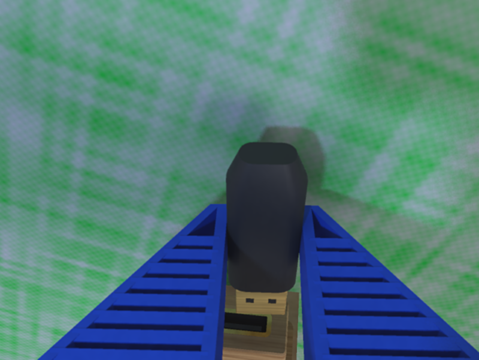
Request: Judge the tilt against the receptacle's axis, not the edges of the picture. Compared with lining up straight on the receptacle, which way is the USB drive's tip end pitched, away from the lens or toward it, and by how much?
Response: Toward the lens, 3.1°

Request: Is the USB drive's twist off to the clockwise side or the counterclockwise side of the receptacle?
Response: counterclockwise

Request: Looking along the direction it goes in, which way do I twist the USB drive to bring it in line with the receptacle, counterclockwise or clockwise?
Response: Twist it 4.8° clockwise.

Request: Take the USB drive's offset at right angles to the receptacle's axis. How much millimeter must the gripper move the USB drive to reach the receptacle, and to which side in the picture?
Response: 4.2 mm to the left
